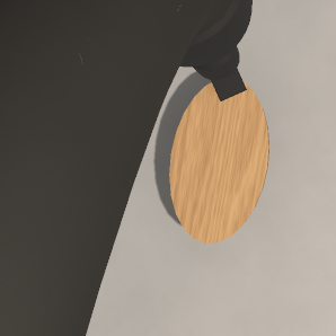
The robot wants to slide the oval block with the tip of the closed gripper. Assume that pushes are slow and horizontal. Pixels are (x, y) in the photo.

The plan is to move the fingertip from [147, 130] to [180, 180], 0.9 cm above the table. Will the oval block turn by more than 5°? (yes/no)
yes

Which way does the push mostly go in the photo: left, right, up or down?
down
